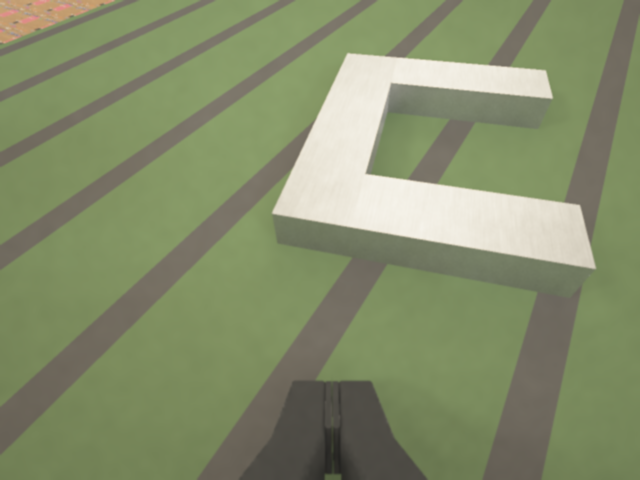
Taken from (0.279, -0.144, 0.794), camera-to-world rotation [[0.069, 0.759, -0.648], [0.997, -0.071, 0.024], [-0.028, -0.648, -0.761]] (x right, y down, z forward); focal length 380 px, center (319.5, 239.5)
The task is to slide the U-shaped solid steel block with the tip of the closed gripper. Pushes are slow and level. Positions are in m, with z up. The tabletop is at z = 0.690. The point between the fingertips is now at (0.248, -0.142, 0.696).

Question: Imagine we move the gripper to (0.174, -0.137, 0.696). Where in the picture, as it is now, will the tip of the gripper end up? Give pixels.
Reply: (326, 195)

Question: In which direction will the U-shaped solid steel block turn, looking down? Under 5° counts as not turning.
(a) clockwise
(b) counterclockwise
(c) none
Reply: a
